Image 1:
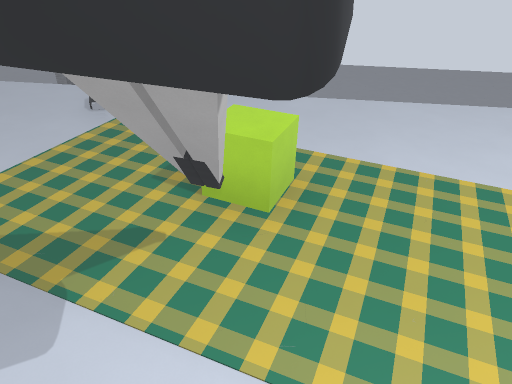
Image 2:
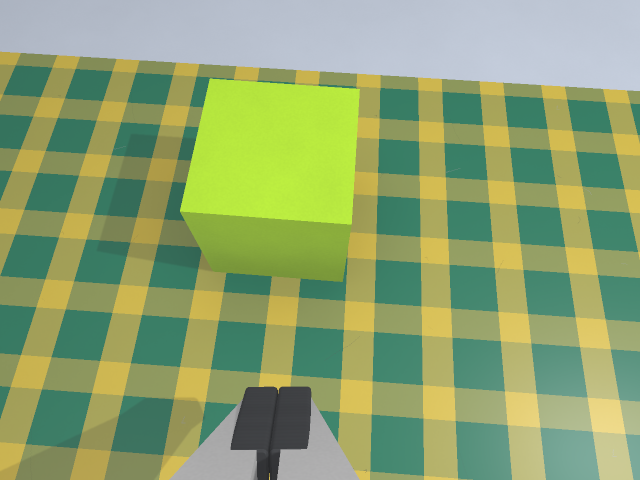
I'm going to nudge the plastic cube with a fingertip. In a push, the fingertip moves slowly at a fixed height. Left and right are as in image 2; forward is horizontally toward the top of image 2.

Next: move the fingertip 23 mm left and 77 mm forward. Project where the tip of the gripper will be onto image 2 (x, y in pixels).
(220, 162)

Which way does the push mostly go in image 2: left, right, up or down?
up

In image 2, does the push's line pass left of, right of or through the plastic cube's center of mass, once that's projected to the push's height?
Left of it

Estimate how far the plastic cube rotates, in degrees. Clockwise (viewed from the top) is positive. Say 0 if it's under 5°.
24

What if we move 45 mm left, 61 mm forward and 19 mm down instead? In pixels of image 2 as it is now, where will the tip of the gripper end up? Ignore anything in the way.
(163, 227)
